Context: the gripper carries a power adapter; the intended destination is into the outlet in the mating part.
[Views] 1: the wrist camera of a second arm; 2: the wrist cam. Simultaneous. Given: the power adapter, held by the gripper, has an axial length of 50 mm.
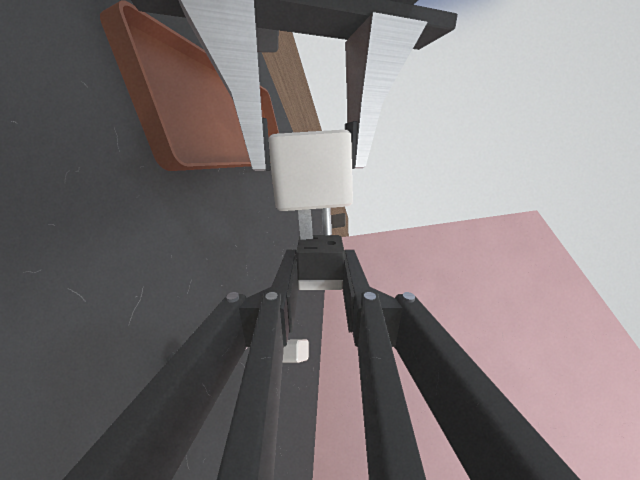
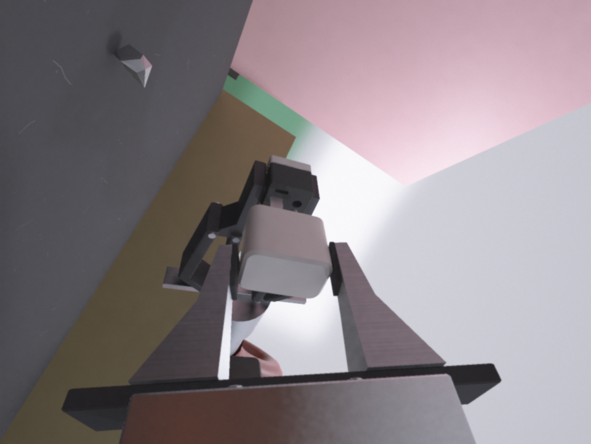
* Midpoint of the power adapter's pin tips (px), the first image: (316, 235)
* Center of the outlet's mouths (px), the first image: (320, 242)
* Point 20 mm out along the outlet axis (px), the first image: (320, 207)
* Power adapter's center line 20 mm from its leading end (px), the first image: (313, 198)
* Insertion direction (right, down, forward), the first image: [0.00, 0.91, 0.41]
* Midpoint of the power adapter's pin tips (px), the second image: (282, 209)
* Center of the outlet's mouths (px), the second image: (286, 201)
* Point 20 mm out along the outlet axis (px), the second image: (288, 229)
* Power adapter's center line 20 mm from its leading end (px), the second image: (283, 233)
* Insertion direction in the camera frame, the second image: [-0.06, -0.76, 0.65]
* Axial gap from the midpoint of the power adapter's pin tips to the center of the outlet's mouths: 5 mm
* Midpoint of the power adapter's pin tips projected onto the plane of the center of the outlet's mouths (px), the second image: (282, 203)
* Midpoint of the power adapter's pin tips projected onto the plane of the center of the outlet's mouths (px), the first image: (316, 244)
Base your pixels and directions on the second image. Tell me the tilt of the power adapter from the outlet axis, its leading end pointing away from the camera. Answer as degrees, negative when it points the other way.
+10
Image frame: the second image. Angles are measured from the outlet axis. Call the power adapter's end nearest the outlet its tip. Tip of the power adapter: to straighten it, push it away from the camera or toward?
Toward
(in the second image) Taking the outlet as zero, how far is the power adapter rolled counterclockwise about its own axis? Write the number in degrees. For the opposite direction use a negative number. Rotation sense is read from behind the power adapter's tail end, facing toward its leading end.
+3
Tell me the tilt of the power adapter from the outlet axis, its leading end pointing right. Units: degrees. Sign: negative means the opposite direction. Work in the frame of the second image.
0
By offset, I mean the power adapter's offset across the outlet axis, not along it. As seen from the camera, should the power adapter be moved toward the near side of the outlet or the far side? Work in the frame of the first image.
far
